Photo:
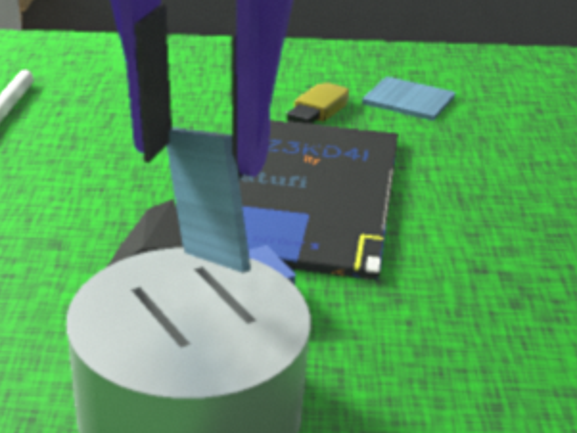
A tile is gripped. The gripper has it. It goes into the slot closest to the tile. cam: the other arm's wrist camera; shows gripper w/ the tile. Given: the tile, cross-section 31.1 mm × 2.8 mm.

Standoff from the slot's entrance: 16.7 mm
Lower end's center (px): (216, 261)
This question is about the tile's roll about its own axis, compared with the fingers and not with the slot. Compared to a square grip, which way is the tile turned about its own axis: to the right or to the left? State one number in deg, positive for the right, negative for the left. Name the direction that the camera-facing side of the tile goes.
-33
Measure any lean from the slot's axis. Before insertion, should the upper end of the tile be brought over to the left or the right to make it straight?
right
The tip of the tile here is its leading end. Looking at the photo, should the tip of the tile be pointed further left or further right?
It should be pointed further left.
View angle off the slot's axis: 54°
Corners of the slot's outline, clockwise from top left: (193, 269), (202, 266), (256, 320), (247, 324)
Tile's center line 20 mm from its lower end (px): (205, 193)
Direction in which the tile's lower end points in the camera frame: [0.16, 0.92, 0.35]
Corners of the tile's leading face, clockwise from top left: (184, 253), (192, 251), (251, 270), (243, 273)
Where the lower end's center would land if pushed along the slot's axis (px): (215, 308)
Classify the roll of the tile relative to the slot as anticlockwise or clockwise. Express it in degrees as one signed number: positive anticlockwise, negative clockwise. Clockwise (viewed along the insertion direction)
3
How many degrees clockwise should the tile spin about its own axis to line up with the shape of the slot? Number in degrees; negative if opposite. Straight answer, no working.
3
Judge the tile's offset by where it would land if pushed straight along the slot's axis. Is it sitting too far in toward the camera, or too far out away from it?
Too far in toward the camera
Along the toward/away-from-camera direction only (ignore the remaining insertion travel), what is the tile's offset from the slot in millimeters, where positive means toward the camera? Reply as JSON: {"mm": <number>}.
{"mm": 7.3}
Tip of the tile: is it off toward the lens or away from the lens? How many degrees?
Toward the lens, 17°
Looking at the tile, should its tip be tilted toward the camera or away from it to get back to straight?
away
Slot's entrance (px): (223, 294)
